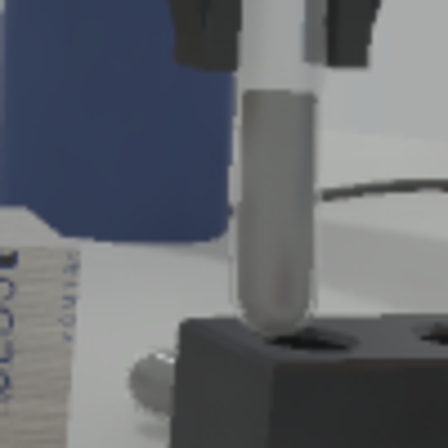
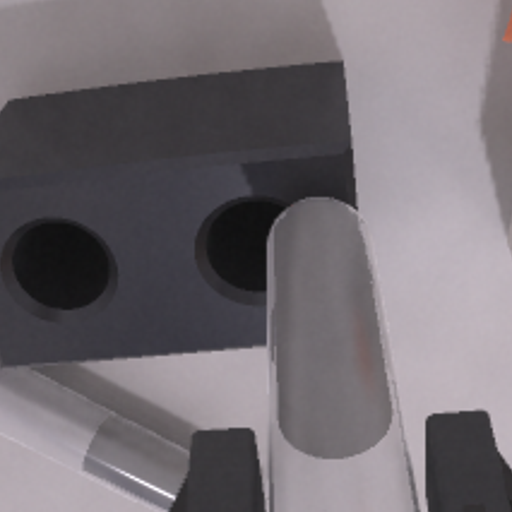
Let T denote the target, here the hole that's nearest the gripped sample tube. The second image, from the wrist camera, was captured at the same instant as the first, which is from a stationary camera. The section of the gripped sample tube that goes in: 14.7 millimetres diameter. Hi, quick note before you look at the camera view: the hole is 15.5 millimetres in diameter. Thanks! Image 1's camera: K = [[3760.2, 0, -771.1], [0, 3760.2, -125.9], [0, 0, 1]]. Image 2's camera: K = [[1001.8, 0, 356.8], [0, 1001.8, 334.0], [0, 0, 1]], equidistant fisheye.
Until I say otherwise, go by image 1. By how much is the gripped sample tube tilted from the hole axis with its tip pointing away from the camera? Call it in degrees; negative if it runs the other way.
-2
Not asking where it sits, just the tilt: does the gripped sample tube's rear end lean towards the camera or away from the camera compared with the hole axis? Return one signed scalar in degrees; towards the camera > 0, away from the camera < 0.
-2
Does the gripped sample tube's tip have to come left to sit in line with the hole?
no
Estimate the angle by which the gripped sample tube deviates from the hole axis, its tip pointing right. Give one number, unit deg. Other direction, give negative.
3
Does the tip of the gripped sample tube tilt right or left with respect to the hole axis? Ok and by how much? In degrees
3° right
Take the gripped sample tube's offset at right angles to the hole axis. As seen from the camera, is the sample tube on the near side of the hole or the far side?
near
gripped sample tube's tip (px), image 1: (273, 335)
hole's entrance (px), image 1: (307, 338)
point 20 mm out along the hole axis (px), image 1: (316, 226)
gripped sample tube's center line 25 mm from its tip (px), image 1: (276, 191)
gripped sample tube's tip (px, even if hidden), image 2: (317, 224)
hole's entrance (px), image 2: (257, 252)
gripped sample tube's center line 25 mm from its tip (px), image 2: (327, 326)
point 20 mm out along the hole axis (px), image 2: (250, 326)
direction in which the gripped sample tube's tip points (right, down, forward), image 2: [-0.08, -0.59, 0.80]
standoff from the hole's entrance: 2 mm
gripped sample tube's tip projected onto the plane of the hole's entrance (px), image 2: (317, 218)
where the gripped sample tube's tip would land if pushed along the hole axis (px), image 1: (272, 346)
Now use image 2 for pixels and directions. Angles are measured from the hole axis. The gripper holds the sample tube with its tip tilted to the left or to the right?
The tip is tilted to the left.
